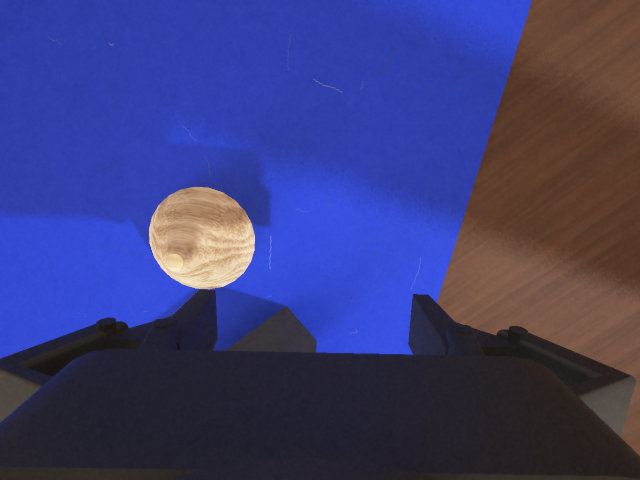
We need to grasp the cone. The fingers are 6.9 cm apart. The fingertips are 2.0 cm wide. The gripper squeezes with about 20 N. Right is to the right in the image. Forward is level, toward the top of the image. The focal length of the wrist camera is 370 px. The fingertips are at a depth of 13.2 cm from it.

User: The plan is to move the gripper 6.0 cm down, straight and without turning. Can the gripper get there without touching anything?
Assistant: Yes.

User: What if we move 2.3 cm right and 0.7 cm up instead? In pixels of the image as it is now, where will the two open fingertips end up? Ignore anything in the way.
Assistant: (278, 325) and (481, 329)

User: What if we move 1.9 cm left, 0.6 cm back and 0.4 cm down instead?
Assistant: (169, 325) and (355, 329)

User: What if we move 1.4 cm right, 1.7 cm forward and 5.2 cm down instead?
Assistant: (271, 235) and (415, 238)

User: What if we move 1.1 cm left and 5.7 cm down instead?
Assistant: (225, 266) and (362, 269)

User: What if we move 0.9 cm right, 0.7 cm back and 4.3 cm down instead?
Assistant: (260, 289) and (405, 292)

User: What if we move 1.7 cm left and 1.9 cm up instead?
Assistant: (143, 343) and (368, 347)

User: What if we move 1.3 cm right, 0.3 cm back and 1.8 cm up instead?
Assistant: (243, 348) and (464, 352)
